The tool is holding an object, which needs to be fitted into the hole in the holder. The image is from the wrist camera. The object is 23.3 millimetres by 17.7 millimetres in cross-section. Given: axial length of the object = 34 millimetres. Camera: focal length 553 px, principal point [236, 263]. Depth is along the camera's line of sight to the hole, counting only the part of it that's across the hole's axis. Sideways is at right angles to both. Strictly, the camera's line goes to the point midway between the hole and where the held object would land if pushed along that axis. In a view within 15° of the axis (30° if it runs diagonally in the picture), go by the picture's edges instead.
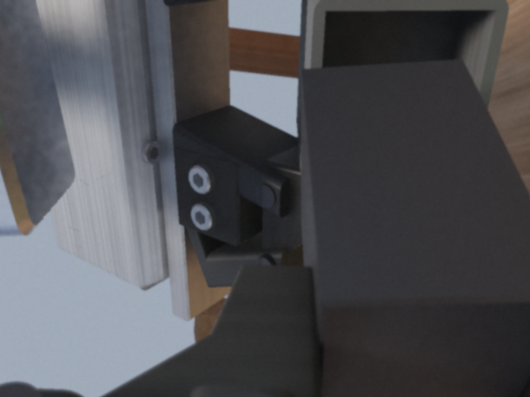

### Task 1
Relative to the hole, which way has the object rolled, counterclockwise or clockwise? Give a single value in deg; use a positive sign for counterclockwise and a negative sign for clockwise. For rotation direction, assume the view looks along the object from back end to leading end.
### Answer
+3.2
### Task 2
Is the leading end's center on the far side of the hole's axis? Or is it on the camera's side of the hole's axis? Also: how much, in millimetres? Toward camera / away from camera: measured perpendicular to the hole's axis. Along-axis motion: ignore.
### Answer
far side, 0.2 mm
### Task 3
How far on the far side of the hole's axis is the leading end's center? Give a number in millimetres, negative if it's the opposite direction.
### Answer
+0.2
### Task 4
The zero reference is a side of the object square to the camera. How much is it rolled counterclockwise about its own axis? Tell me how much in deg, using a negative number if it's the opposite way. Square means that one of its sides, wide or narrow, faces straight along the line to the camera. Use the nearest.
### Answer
-14.8
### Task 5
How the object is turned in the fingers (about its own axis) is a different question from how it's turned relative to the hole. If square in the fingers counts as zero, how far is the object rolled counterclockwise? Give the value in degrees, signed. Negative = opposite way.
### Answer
+3.0
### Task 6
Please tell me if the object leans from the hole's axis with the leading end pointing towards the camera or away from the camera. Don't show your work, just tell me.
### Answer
towards
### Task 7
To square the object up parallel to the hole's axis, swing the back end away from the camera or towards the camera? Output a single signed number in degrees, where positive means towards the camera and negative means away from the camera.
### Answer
+15.1
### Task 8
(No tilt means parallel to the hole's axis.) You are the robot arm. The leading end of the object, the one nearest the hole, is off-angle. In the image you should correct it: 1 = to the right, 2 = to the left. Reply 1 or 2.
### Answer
2
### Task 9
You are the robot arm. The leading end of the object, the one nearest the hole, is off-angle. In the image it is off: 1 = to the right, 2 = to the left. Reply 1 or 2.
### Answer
1
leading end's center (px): [370, 148]
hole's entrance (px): [395, 116]
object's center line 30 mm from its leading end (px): [413, 345]
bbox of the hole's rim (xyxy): [313, 9, 496, 207]
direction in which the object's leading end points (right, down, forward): [0.04, -0.74, 0.68]
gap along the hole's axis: 5.3 mm
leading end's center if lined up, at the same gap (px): [403, 128]
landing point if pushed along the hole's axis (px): [365, 135]
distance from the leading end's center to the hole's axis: 4.5 mm
